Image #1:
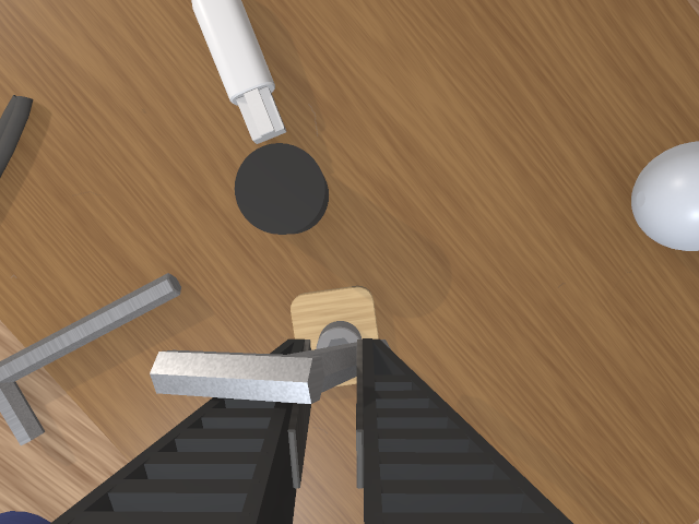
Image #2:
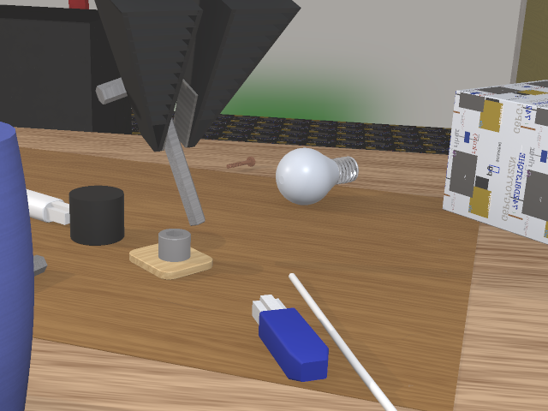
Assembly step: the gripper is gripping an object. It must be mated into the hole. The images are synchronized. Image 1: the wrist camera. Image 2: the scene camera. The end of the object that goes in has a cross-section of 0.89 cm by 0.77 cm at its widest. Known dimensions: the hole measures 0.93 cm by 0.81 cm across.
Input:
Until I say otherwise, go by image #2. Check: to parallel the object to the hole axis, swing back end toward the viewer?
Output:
yes
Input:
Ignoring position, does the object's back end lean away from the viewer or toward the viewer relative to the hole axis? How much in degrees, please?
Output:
2.0° away
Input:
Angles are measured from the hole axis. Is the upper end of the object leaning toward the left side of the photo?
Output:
Yes
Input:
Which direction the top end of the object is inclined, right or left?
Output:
It is inclined to the left.
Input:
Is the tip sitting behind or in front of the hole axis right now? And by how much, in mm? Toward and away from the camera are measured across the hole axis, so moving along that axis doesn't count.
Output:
6.9 mm behind
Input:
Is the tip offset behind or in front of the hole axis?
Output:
behind
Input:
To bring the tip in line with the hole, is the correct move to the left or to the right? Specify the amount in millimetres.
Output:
11.4 mm left
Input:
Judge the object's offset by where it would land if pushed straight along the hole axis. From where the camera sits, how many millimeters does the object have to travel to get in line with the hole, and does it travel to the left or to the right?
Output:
11.4 mm, to the left
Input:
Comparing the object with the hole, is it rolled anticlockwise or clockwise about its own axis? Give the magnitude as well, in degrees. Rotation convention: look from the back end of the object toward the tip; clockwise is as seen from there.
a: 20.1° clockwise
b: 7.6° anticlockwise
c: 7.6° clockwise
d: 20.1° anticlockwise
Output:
c
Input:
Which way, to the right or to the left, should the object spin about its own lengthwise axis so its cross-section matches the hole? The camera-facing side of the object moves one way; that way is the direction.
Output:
right
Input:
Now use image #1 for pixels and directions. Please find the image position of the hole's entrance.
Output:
(339, 350)
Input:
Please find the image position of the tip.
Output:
(379, 351)
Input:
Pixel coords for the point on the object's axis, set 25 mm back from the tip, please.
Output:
(360, 356)
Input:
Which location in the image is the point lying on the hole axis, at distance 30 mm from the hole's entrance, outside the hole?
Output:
(336, 377)
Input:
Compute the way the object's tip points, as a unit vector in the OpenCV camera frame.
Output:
[0.26, 0.10, 0.96]
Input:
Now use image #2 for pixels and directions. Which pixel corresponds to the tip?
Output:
(197, 222)
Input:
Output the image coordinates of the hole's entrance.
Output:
(174, 233)
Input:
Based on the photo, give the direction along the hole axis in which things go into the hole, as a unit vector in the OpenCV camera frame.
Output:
[-0.04, 0.95, 0.31]
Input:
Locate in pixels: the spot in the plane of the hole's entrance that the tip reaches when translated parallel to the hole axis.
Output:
(197, 229)
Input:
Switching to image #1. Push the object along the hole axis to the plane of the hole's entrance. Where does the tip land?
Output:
(378, 348)
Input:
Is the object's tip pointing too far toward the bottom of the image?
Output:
Yes
